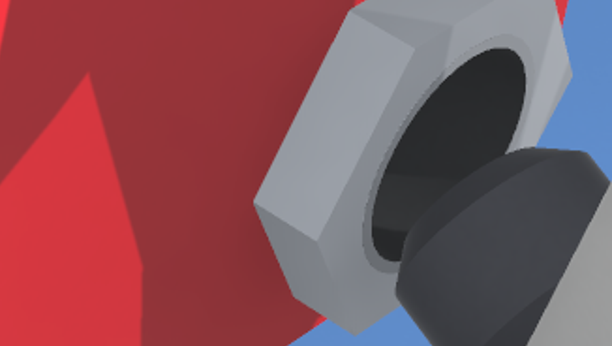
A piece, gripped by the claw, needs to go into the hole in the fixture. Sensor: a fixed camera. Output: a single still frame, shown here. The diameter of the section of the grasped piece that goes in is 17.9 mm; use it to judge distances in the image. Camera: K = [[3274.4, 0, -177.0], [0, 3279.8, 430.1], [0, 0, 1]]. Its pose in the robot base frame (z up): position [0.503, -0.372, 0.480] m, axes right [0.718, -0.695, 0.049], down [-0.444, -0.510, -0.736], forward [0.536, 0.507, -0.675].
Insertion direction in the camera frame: [-0.69, -0.51, 0.51]
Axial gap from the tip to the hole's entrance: 3.8 mm
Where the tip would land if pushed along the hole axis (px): (433, 177)
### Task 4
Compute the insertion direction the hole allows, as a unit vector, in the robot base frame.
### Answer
[0.00, 1.00, 0.00]
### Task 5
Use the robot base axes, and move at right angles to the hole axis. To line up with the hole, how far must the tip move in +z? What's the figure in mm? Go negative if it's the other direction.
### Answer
1.2
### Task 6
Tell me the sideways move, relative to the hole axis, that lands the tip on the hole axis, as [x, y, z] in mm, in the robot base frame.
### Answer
[1.7, 0.0, 1.2]
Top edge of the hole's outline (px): (514, 51)
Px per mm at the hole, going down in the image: 13.2
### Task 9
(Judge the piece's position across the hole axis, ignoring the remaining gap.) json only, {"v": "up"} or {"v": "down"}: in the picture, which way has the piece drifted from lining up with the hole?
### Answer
{"v": "down"}
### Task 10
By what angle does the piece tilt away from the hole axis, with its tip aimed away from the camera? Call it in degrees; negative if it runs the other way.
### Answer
-6
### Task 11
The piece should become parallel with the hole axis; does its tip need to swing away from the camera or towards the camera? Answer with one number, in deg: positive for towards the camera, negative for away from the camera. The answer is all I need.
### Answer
-6
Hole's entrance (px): (449, 155)
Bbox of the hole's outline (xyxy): [371, 47, 525, 261]
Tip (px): (472, 200)
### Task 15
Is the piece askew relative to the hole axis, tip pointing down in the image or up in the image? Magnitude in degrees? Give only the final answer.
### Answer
21° up
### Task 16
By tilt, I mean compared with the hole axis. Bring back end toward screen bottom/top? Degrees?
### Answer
Toward screen top, 21°
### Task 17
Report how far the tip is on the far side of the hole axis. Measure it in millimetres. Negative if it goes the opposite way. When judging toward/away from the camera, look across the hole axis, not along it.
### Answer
-0.5
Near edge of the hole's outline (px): (405, 129)
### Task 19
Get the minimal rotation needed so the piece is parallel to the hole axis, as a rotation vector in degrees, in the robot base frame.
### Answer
[-20, 0, 9]
